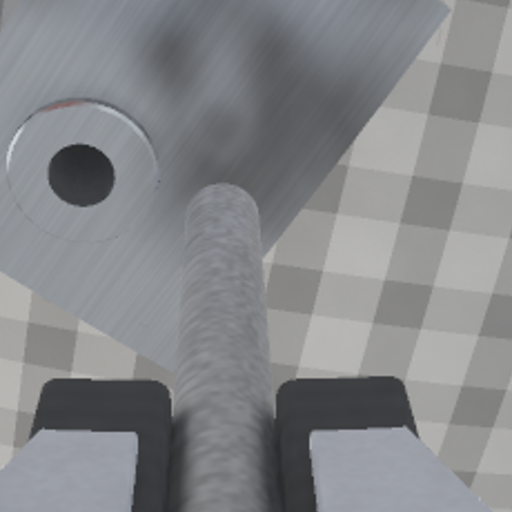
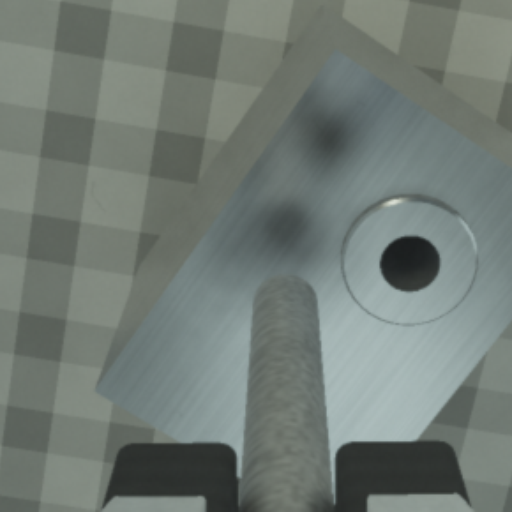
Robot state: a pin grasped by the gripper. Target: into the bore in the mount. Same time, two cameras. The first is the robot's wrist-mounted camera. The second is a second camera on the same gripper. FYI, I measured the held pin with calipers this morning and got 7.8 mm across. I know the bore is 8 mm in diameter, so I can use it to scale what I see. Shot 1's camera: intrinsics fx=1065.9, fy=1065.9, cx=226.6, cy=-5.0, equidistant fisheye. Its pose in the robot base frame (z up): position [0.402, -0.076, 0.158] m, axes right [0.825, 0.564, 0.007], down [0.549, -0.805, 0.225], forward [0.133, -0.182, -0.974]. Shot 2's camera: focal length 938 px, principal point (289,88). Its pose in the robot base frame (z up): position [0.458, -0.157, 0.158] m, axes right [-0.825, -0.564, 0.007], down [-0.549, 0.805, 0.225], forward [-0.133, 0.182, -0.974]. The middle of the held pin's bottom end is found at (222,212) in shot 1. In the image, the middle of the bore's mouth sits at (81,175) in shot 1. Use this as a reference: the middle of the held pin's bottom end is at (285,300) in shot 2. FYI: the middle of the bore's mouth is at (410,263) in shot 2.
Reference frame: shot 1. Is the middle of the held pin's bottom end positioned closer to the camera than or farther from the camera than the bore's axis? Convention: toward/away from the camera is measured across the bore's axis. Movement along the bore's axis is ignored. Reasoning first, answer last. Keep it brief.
Shot 1: leading end at (222,212), bore at (81,175)
Shot 2: leading end at (285,300), bore at (410,263)
Let g be the gap along the axis, d the offset away from shot 1's camera, and s the offset to the right in shot 1
s ≈ 16.2 mm
In shot 1 it looks -0.7 mm out along the axis: 0.4 g + 0.9 d - 0.15 s = -0.7
In shot 2 it looks -0.2 mm out along the axis: 0.42 g - 0.8 d - 0.42 s = -0.2
Solving: g = 10.5 mm, d = -2.7 mm
Final answer: closer
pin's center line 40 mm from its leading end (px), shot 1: (223,436)
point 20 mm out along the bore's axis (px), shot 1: (57,252)
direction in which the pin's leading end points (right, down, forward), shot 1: [-0.01, -0.23, 0.97]
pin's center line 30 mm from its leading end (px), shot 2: (286,450)
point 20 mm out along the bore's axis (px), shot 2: (434,337)
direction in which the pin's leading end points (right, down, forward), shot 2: [-0.01, -0.23, 0.97]
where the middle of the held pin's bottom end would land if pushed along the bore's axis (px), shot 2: (285,265)
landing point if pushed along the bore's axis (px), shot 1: (221,175)
